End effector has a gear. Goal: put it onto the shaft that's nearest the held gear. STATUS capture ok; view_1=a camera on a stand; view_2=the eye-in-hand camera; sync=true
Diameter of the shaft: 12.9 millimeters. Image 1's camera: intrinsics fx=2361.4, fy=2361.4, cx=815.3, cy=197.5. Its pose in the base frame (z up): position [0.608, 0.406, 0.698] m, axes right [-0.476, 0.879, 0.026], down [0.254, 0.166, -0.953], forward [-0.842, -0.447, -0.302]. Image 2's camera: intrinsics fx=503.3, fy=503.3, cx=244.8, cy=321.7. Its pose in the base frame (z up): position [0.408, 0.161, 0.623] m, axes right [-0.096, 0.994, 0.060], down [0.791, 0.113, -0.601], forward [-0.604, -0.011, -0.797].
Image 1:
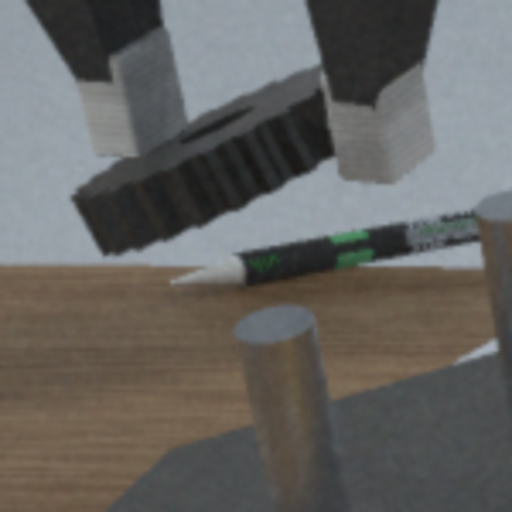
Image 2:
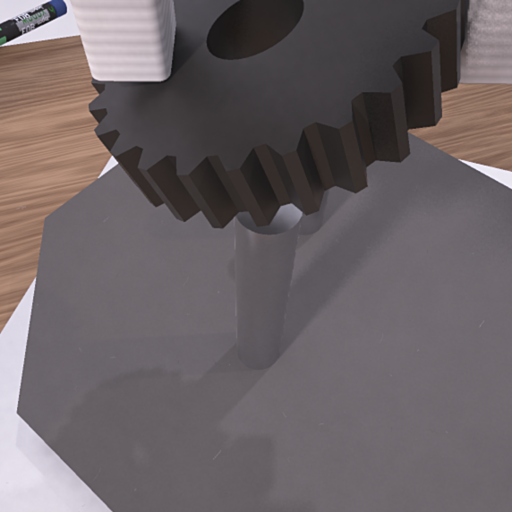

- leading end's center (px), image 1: (245,181)
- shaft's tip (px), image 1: (274,324)
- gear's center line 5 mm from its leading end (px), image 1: (230,153)
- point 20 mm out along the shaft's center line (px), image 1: (251,212)
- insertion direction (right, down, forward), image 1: [0.08, 0.90, 0.42]
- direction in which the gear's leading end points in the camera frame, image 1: [0.41, 0.88, 0.25]
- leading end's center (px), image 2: (277,87)
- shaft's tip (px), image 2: (268,207)
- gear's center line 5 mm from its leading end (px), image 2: (265,56)
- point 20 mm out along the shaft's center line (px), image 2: (274,119)
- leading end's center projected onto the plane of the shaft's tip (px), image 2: (268,206)
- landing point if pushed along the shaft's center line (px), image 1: (274,324)

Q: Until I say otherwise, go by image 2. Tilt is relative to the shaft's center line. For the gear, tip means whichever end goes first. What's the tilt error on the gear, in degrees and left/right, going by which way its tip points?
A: 21° right

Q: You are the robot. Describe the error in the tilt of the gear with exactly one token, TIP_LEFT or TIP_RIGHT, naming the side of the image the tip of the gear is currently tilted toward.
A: TIP_RIGHT

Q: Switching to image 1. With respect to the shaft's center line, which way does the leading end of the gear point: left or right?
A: right

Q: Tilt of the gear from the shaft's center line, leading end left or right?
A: right
